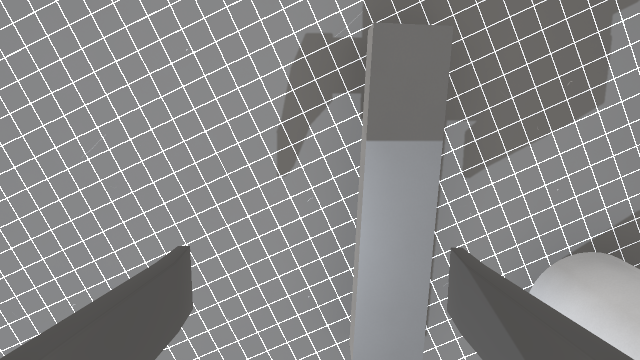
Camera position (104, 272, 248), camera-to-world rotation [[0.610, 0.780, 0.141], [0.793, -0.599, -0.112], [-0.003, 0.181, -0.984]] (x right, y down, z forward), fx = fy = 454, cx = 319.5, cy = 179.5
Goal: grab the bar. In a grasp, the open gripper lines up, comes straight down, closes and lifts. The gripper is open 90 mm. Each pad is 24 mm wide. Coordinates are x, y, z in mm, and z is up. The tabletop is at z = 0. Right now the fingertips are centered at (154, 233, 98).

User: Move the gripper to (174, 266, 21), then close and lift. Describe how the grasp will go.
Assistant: It's held firmly, and lifts cleanly.

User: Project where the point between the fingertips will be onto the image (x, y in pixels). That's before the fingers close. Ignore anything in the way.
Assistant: (395, 213)

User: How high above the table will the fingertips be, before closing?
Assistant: 21 mm
